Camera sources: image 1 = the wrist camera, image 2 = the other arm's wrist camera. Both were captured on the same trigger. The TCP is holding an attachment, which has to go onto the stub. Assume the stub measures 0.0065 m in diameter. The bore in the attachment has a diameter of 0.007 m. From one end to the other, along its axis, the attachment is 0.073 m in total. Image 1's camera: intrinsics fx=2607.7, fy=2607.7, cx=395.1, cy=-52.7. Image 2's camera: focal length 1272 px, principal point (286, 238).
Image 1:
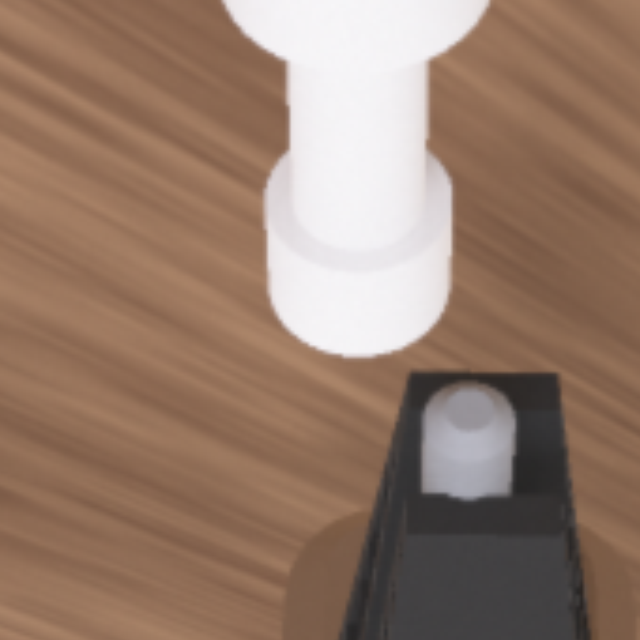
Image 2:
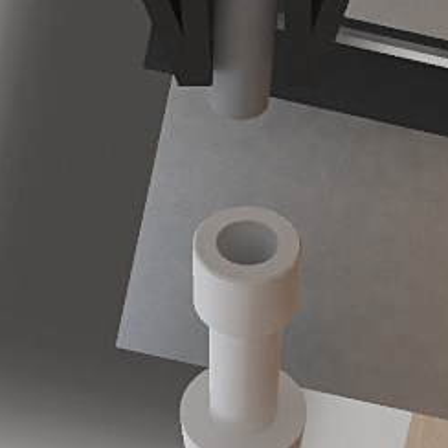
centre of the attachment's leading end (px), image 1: (359, 284)
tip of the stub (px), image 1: (469, 410)
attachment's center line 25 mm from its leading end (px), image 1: (357, 32)
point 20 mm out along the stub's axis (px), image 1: (477, 245)
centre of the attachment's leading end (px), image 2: (247, 242)
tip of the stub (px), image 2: (237, 111)
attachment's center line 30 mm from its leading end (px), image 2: (243, 407)
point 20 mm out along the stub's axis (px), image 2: (226, 240)
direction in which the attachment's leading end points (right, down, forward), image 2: [0.04, -0.71, -0.71]
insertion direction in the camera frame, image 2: [0.09, -0.70, -0.70]
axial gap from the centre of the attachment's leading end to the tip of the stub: 12 mm
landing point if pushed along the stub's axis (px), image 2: (255, 160)
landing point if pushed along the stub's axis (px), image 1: (360, 382)

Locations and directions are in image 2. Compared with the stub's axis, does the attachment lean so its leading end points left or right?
left

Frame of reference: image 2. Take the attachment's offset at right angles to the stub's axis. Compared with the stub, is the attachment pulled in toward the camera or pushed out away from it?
Pulled in

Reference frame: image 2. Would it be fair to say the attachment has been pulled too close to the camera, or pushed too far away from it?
pulled

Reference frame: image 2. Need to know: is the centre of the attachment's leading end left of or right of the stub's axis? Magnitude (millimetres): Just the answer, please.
right, 2 mm

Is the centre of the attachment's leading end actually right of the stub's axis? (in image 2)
yes

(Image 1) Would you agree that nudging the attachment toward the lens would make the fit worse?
No

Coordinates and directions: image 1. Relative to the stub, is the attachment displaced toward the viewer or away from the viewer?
Away from the viewer
